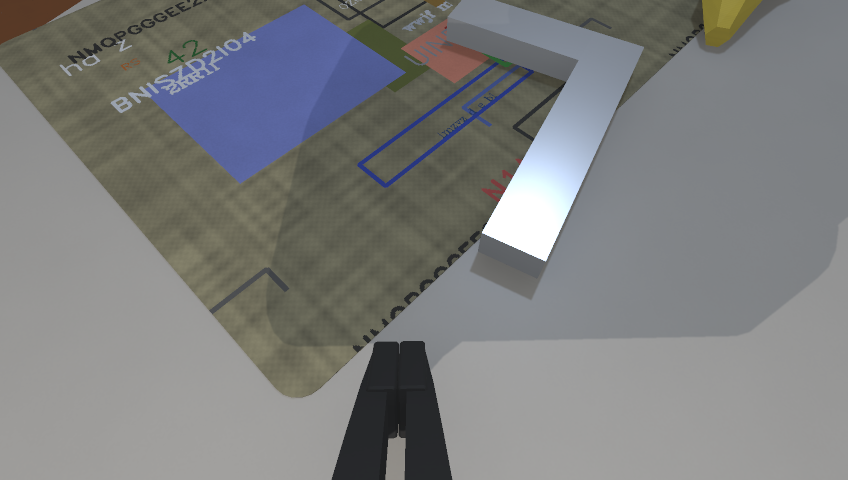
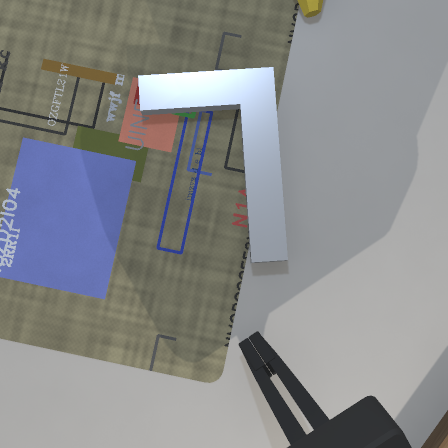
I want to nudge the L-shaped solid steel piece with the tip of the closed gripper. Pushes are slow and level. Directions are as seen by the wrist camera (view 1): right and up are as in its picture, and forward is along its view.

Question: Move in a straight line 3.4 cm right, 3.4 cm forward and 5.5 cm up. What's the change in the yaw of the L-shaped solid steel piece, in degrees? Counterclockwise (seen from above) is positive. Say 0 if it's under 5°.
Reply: 0

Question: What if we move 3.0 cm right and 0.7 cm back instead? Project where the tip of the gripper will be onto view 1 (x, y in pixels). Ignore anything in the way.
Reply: (513, 371)

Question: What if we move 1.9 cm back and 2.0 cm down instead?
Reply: (395, 472)

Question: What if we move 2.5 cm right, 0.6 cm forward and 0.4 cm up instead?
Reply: (487, 345)
